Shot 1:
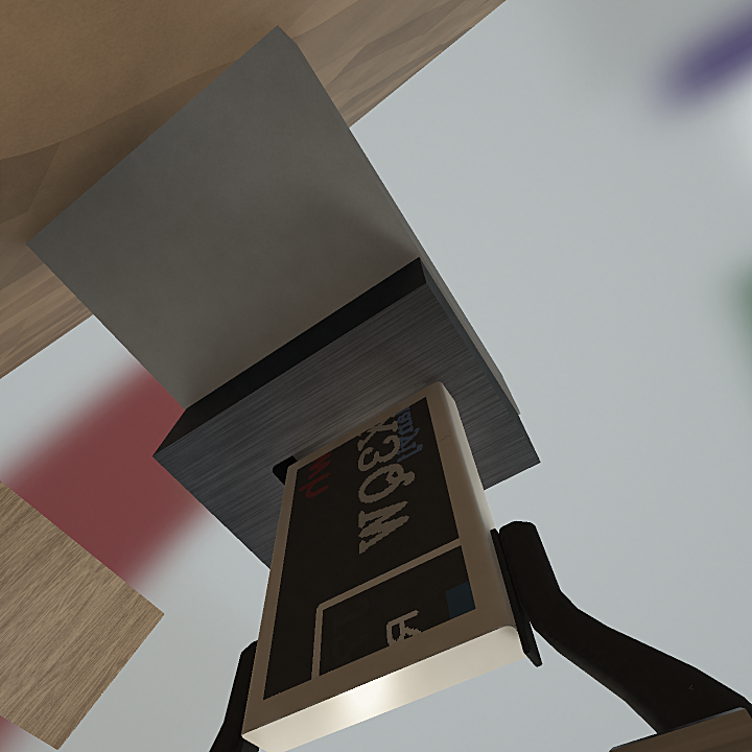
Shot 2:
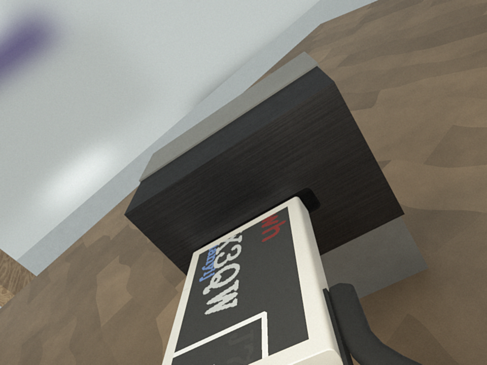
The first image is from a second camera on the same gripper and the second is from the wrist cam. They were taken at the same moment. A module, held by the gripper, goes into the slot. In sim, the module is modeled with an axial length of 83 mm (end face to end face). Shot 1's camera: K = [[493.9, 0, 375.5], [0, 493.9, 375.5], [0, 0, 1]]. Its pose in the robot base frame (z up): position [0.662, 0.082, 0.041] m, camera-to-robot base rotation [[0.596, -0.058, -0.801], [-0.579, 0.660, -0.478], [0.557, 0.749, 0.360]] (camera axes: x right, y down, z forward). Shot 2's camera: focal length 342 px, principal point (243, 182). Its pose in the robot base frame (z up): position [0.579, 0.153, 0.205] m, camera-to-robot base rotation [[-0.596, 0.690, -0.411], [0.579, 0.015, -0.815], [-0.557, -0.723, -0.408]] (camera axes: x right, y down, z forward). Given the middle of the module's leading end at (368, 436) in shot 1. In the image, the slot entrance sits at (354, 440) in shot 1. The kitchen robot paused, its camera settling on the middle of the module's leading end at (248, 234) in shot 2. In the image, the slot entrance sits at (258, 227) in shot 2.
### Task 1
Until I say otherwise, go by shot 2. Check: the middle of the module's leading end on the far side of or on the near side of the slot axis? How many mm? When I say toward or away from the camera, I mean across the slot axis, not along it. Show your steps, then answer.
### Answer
Shot 2: leading end at (248, 234), slot at (258, 227)
Shot 1: leading end at (368, 436), slot at (354, 440)
Let g be the gap along the axis, d the offset away from shot 2's camera, and s the offset to the right in shot 2
s ≈ -5.1 mm
In shot 2 it looks 2.7 mm out along the axis: 0.6 g + 0.8 d + 0.02 s = 2.7
In shot 1 it looks -1.7 mm out along the axis: 0.56 g - 0.82 d + 0.14 s = -1.7
Solving: g = 1.6 mm, d = 2.3 mm
=> 2.3 mm to the far side
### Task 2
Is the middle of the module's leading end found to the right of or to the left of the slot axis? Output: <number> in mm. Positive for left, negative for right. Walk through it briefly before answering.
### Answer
Leading end at (248, 234), slot at (258, 227)
Gap along the axis ≈ 1.6 mm
Pushed straight in, it lands at (248, 232)
Its miss has a component of 10.2 px left
Scale that way ≈ 2.0 px/mm
Offset = 10.2 / 2.0 = 5.1 mm
=> 5.1
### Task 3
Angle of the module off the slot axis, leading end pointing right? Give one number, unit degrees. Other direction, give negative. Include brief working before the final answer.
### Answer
Leading end at (248, 234)
50 mm back along its center line: (245, 310)
If it were straight, that would be at (252, 317)
The difference has a component of 6.7 px left
At about 2.73 px/mm, that's 6.7 / 2.73 = 2.5 mm
Its rear end leans asin(2.5 / 50) = 3° that way, so its leading end points right
=> 3
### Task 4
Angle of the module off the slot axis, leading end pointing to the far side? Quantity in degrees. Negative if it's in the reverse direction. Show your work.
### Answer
If it were straight, the module would be seen about 37° from end-on
It's seen about 34° from end-on
Its rear end leans 37 - 34 = 3° to the near side, so its leading end points to the far side
=> 3
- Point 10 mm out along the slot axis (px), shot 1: (352, 457)
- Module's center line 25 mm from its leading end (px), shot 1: (370, 488)
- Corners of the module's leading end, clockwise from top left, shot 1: (285, 467), (439, 379), (457, 404), (305, 487)
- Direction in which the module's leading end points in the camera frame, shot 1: [-0.04, -0.50, 0.86]
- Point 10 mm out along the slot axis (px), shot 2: (259, 240)
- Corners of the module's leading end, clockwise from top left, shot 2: (191, 253), (297, 195), (309, 213), (205, 268)
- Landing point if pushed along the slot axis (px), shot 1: (368, 434)
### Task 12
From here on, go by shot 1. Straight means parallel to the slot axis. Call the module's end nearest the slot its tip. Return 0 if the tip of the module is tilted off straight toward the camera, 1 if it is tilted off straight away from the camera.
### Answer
0
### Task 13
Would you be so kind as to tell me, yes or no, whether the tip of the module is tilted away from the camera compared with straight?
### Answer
No
